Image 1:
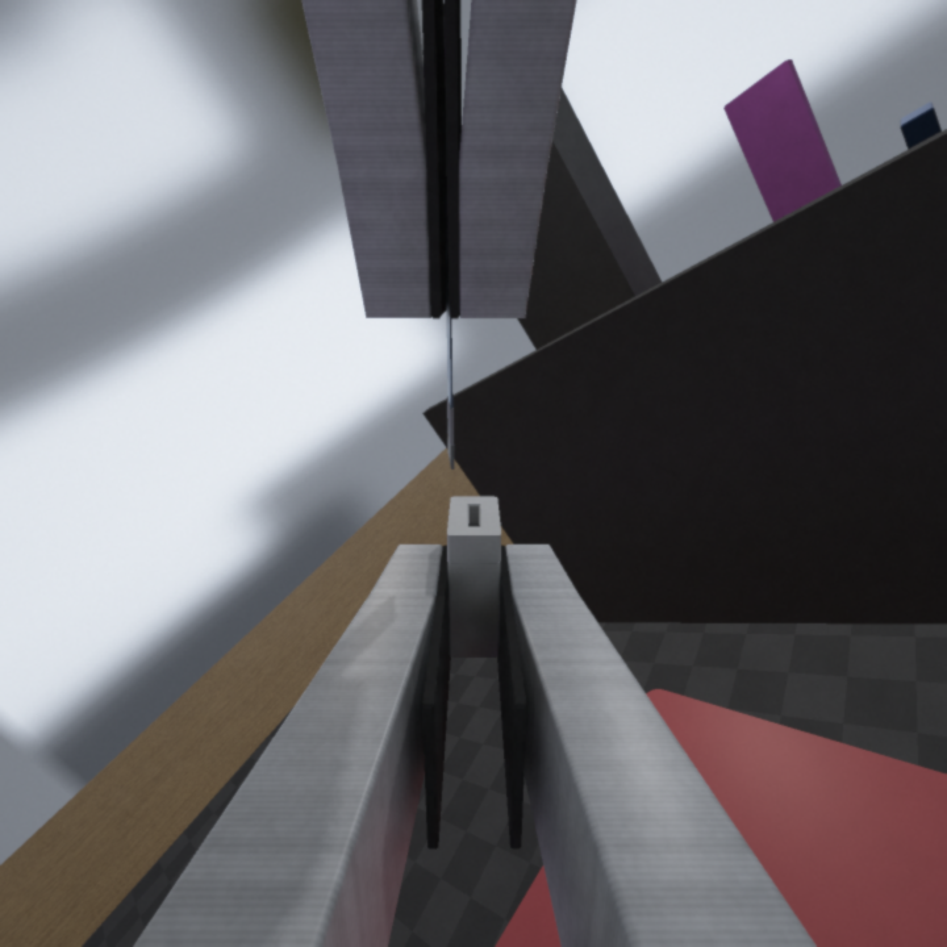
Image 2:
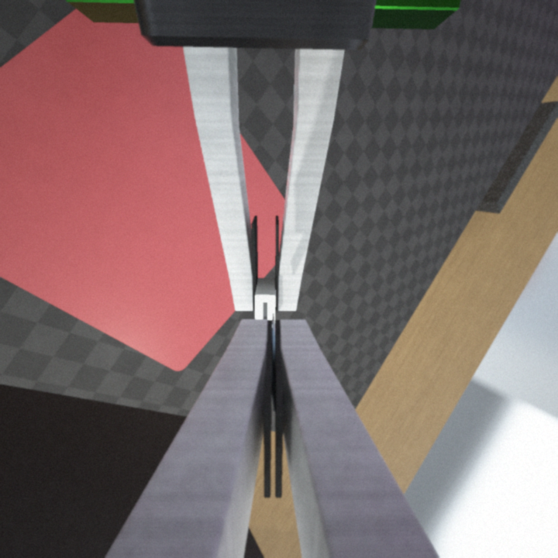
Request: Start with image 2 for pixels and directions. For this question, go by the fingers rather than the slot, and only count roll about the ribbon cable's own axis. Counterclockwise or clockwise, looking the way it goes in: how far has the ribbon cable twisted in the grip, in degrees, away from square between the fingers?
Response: counterclockwise, 6 degrees

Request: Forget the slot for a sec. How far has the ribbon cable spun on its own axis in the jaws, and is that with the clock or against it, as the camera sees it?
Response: 6 degrees against the clock

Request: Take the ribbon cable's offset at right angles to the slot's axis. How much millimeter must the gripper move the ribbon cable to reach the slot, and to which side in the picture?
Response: 3.8 mm to the left

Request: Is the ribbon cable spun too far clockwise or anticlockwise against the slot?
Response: anticlockwise

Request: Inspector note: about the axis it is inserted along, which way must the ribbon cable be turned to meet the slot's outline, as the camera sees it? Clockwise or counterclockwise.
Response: clockwise

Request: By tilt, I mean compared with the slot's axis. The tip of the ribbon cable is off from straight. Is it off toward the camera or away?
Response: away

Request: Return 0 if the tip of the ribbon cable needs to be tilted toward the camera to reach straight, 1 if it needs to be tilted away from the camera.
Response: 0

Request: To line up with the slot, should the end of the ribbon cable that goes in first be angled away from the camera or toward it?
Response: toward
